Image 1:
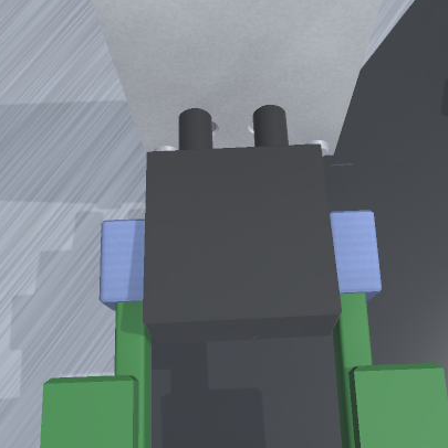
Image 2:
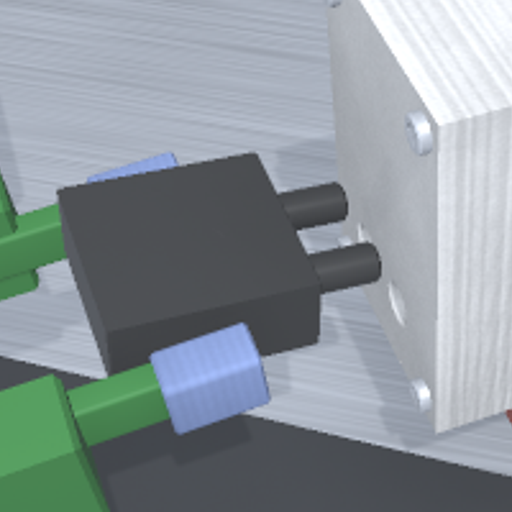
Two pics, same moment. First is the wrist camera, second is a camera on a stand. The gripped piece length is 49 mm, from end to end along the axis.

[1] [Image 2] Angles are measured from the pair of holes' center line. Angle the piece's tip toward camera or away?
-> toward
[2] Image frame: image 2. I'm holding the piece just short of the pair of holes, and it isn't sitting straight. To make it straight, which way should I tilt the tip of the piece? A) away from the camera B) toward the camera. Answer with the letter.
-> B
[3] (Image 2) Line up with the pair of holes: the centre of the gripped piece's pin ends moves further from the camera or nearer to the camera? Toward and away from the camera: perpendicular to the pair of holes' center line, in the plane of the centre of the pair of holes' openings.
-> Further
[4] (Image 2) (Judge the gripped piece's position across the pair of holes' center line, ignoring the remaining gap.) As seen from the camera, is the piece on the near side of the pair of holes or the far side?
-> near
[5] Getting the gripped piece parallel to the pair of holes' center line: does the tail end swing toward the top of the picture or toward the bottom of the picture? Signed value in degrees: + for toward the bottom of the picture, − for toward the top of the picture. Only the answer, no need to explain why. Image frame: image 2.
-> +4
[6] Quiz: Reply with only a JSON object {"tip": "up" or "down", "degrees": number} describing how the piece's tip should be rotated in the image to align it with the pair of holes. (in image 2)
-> {"tip": "up", "degrees": 4}
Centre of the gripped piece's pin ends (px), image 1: [232, 115]
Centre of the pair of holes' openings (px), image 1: [233, 127]
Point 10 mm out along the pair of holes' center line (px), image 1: [234, 164]
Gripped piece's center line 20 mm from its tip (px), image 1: [236, 193]
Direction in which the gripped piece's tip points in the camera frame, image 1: [-0.05, -0.91, 0.42]
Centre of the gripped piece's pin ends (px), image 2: [358, 230]
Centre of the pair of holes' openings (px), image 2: [381, 272]
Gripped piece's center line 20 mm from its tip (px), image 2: [251, 253]
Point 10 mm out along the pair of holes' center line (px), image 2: [331, 287]
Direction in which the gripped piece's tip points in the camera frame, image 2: [0.91, -0.22, 0.34]
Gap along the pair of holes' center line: 4.0 mm
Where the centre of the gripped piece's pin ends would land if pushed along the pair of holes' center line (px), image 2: [379, 224]
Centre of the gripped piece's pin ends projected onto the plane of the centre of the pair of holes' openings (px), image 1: [231, 99]
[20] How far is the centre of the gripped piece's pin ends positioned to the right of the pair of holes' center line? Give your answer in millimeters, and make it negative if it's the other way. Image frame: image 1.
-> -0.2
